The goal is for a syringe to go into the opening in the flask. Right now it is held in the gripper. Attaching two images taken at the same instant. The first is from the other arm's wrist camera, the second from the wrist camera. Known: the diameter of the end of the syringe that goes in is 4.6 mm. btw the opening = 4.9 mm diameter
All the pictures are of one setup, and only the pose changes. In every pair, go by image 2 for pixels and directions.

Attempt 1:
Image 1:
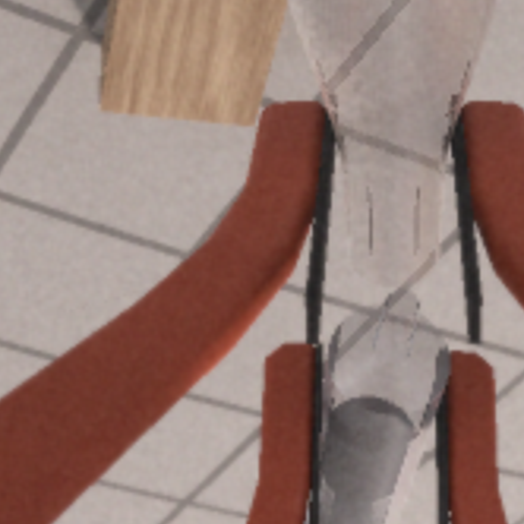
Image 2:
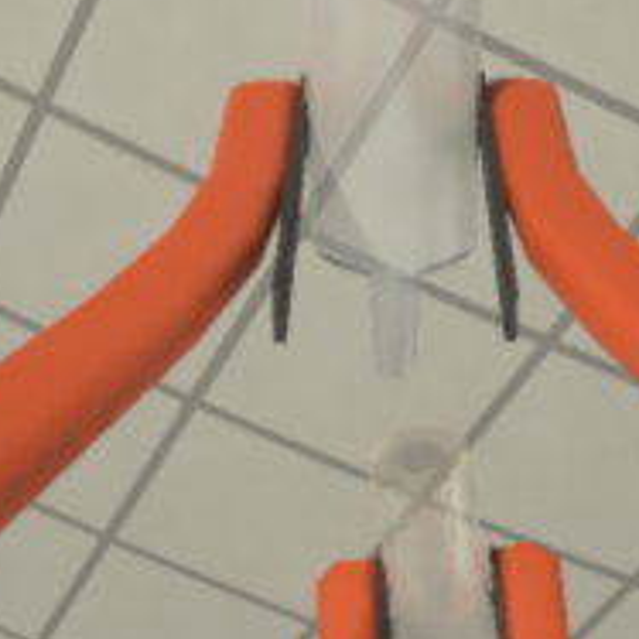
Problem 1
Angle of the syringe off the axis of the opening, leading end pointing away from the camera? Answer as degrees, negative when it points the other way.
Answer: -2
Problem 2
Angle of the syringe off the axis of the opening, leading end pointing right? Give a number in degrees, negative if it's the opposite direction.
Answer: -6
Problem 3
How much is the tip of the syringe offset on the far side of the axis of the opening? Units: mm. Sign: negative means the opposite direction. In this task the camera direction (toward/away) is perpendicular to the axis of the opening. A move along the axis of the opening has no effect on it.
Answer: -0.4
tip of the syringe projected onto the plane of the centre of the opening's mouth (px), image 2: [409, 460]
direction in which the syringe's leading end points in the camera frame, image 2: [0.00, 0.96, 0.29]

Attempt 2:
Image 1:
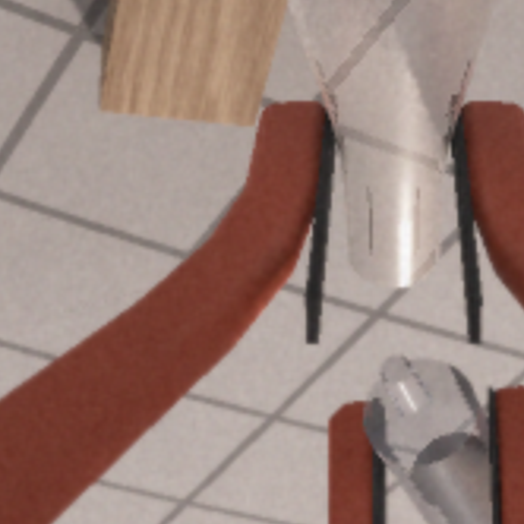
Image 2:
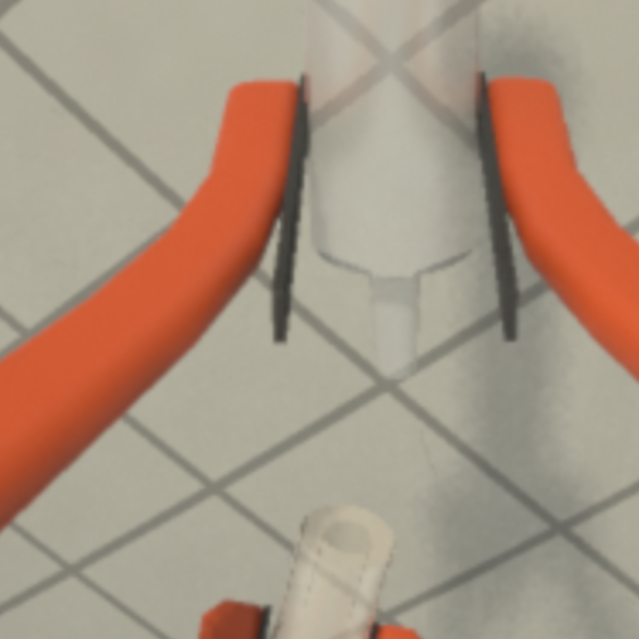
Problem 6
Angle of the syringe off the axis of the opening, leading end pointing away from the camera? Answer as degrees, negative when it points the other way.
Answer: -2
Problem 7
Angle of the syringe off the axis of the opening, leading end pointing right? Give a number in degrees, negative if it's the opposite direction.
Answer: 13
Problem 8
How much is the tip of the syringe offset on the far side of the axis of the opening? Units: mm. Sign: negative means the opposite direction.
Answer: -1.9
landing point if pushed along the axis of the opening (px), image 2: [345, 549]
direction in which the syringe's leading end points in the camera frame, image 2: [0.00, 0.96, 0.29]

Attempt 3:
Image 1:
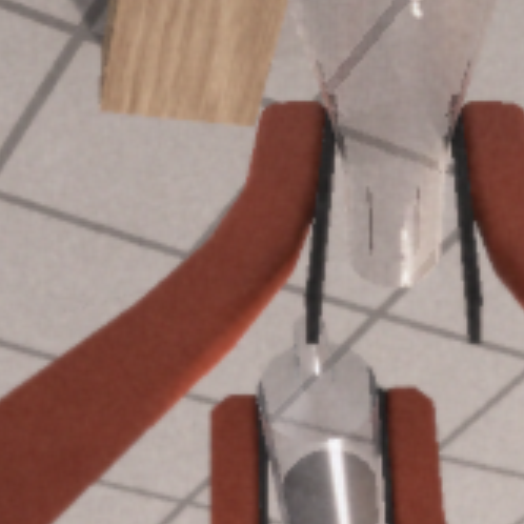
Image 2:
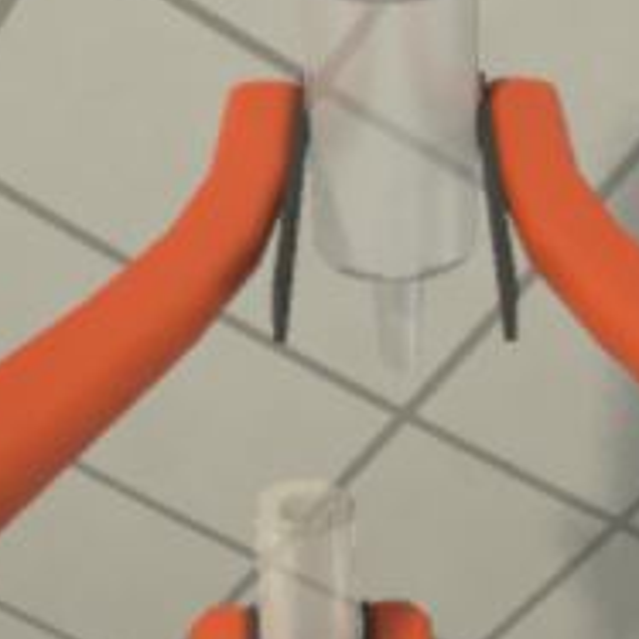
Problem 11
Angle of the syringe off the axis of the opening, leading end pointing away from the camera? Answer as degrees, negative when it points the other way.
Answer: 6
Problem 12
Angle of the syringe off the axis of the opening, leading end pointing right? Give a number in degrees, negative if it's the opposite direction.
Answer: 1
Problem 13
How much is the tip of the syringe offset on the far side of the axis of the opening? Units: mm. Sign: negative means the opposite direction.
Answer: 0.4
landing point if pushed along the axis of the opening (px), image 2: [402, 503]
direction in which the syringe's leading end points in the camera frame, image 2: [0.02, 0.93, 0.37]

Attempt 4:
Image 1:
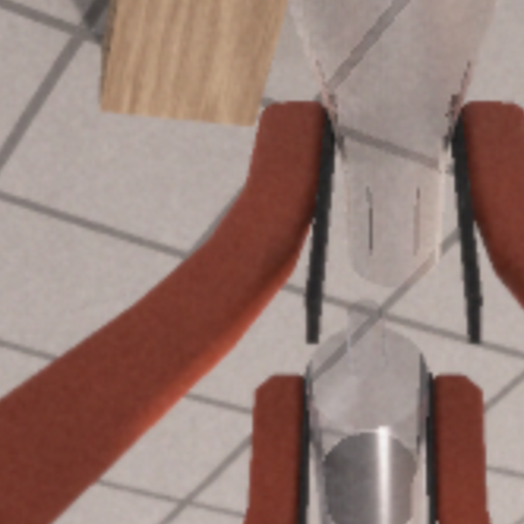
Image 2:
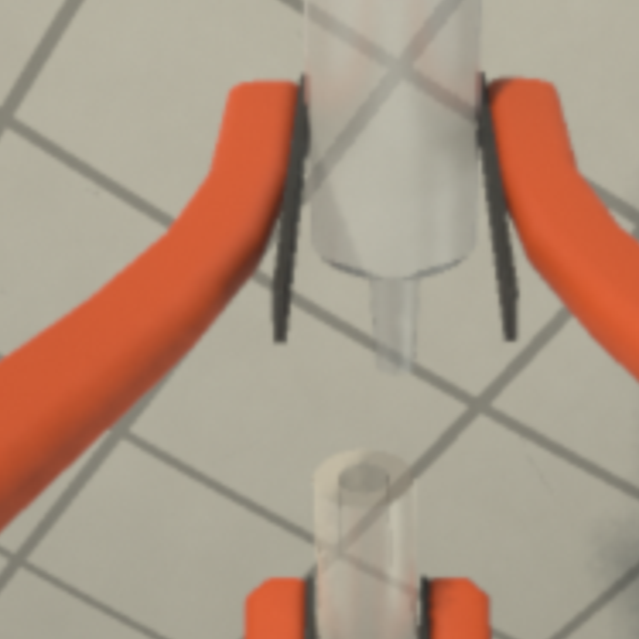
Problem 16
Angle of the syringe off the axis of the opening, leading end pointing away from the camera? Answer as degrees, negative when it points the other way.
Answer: 4
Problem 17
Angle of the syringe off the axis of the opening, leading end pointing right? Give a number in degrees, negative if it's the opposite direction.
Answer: 0
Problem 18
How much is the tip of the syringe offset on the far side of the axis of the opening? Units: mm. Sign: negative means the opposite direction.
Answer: -0.1
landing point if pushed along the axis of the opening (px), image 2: [396, 478]
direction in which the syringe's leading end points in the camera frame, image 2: [0.00, 0.94, 0.34]

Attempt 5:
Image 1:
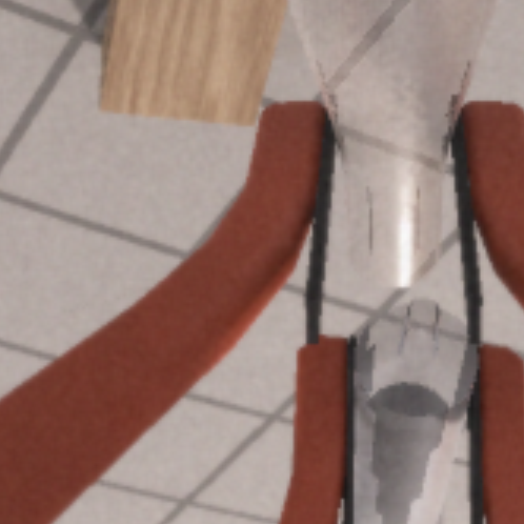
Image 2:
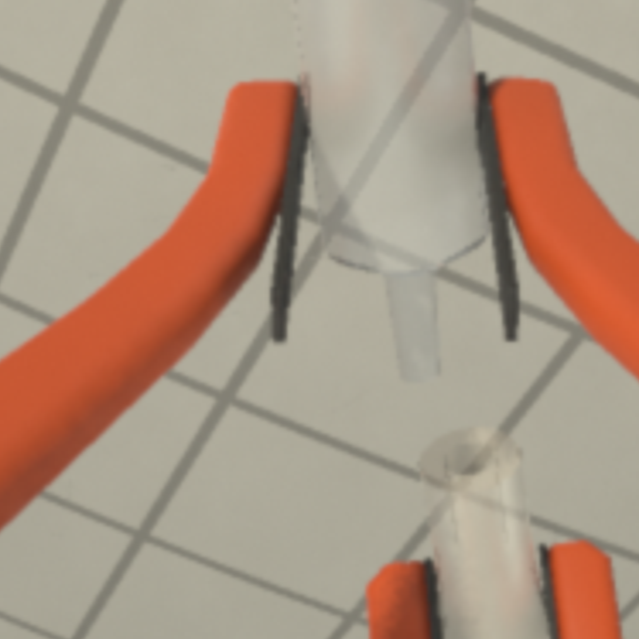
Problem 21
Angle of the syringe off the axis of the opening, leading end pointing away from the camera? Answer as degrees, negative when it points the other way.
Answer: -6
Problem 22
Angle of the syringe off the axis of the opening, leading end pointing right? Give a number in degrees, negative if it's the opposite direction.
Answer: -3
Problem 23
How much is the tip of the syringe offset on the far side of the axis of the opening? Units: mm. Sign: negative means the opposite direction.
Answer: -0.9
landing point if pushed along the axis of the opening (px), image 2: [436, 470]
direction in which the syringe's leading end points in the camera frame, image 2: [0.10, 0.97, 0.22]

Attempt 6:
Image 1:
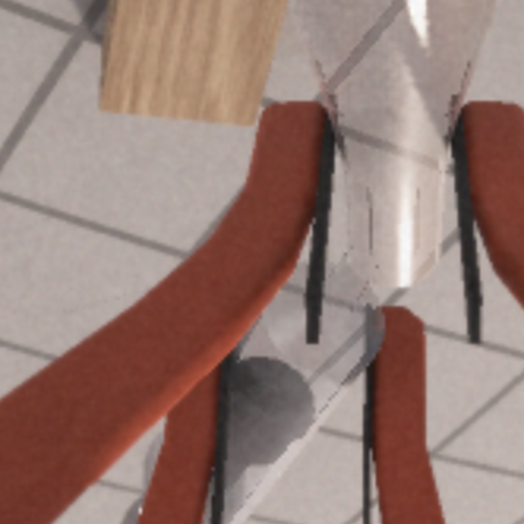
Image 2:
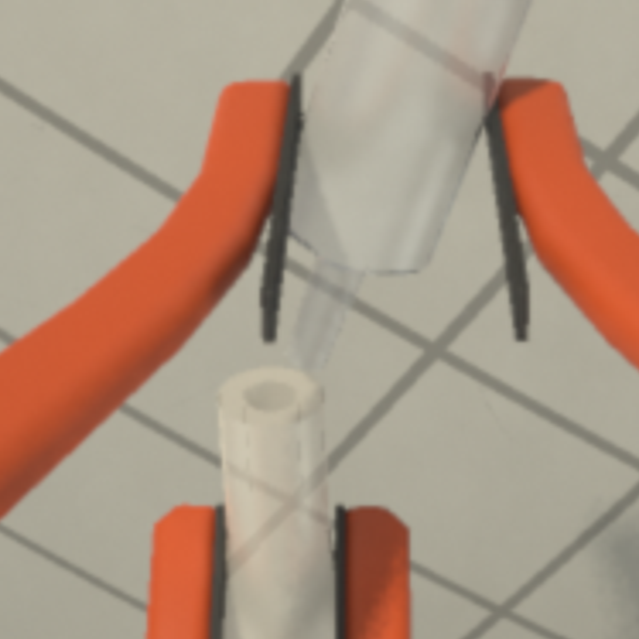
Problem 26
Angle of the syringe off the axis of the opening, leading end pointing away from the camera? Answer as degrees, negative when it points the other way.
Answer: 0
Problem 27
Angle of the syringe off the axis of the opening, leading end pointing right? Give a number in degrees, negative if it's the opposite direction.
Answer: -19
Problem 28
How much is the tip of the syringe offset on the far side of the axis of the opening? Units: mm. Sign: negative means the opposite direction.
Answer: 0.5
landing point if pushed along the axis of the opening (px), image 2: [306, 391]
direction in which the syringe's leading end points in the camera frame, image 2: [-0.33, 0.92, 0.24]
